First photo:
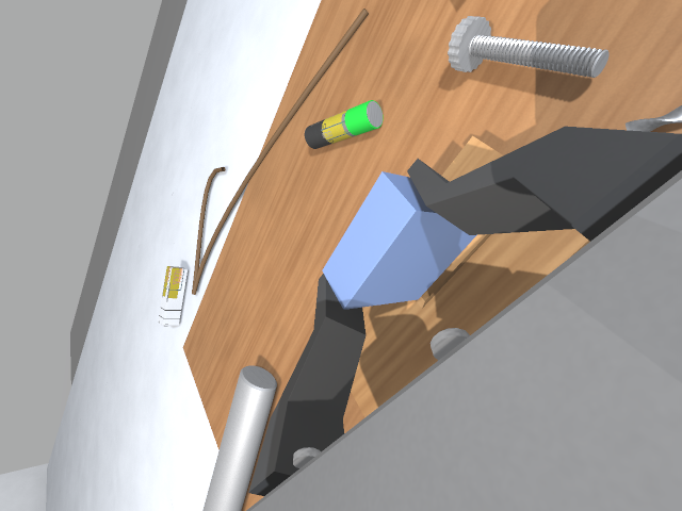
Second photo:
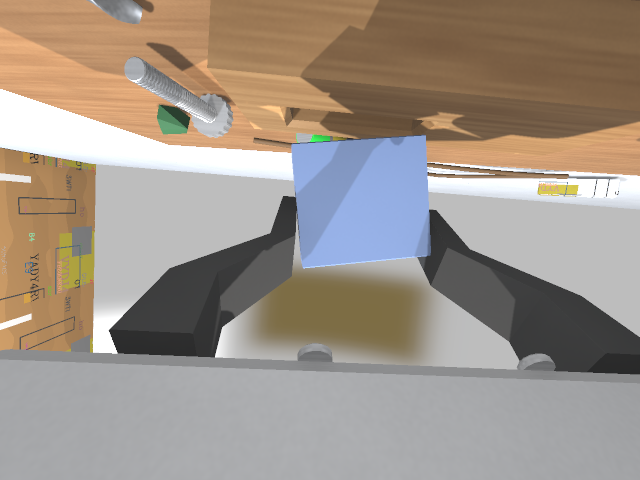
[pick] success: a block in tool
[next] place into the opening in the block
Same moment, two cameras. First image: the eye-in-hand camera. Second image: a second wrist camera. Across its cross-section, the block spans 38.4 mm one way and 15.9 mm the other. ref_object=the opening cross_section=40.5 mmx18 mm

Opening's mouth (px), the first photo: [442, 244]
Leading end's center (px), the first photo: [437, 246]
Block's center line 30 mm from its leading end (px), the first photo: [374, 245]
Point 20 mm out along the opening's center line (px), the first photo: [411, 235]
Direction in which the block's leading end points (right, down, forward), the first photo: [0.79, -0.01, 0.62]
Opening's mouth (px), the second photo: [354, 124]
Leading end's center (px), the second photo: [354, 144]
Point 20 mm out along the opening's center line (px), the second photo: [348, 189]
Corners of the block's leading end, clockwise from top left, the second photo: [291, 143], [425, 134], [405, 145], [291, 153]
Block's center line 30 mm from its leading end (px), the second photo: [360, 241]
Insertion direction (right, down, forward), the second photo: [0.09, -0.99, -0.10]
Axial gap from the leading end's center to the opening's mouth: 0.0065 m
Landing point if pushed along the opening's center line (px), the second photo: [356, 122]
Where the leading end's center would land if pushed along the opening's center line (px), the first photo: [446, 249]
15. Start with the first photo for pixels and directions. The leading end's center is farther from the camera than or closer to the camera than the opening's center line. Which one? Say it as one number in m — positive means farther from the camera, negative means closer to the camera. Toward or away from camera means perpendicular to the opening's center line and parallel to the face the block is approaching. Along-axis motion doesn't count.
-0.0022
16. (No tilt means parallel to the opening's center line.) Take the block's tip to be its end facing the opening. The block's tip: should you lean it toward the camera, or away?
away
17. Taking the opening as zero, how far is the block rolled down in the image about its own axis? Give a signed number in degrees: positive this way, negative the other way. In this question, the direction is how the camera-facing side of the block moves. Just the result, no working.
4
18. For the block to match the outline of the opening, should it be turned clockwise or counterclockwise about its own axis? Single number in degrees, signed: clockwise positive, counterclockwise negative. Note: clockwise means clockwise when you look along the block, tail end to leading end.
-4
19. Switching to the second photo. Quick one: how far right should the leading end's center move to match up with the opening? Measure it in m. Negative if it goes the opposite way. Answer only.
-0.0003
